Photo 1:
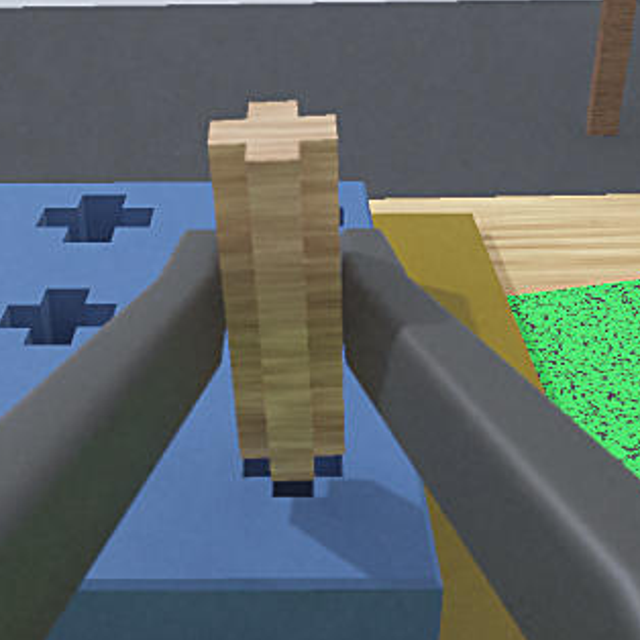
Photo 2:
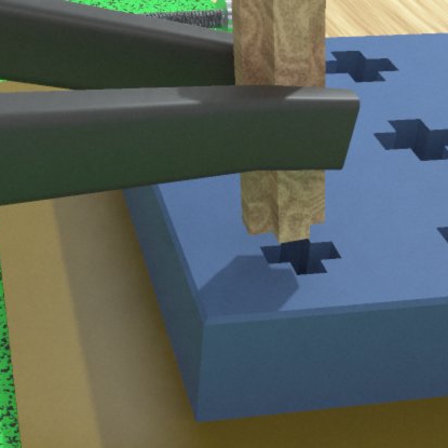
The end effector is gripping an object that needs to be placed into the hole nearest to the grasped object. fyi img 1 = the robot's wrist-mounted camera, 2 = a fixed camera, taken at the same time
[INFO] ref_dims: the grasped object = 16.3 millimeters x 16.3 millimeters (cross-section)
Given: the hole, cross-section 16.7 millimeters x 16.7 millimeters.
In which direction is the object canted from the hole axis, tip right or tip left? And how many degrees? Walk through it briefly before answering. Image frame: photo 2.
Tip at (283, 221)
30 mm back along its center line: (280, 90)
If it were straight, that would be at (299, 91)
The difference has a component of 19.7 px left
At about 5.11 px/mm, that's 19.7 / 5.11 = 3.9 mm
Its tail end leans asin(3.9 / 30) = 7° that way, so its tip points right
Answer: 7° right
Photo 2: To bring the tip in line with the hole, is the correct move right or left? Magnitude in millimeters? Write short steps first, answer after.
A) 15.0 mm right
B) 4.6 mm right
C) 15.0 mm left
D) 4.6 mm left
Tip at (283, 221), hole at (300, 252)
Gap along the axis ≈ 8.3 mm
Pushed straight in, it lands at (279, 253)
Its miss has a component of 21.2 px left
Scale that way ≈ 4.6 px/mm
Offset = 21.2 / 4.6 = 4.6 mm
Answer: B
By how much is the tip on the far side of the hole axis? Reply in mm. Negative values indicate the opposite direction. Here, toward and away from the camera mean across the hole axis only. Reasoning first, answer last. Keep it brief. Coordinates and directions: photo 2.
Photo 2: tip at (283, 221), hole at (300, 252)
Photo 1: tip at (292, 441), hole at (292, 463)
Let g be the gap along the axis, d the offset away from photo 2's camera, and s the offset to the right in photo 2
s ≈ -4.6 mm
In photo 2 it looks 6.0 mm out along the axis: 0.84 g + 0.54 d + 0.01 s = 6.0
In photo 1 it looks -0.1 mm across the axis (right is positive): -0.94 d + 0.35 s = -0.1
Solving: g = 8.2 mm, d = -1.6 mm
Answer: -1.6
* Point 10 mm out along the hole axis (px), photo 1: (292, 414)
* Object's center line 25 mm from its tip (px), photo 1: (284, 315)
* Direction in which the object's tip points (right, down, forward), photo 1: [0.05, 0.84, 0.54]
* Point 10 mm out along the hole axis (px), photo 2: (306, 213)
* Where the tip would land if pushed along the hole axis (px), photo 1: (292, 483)
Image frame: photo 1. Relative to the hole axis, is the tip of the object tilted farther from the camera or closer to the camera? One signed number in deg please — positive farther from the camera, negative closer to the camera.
7
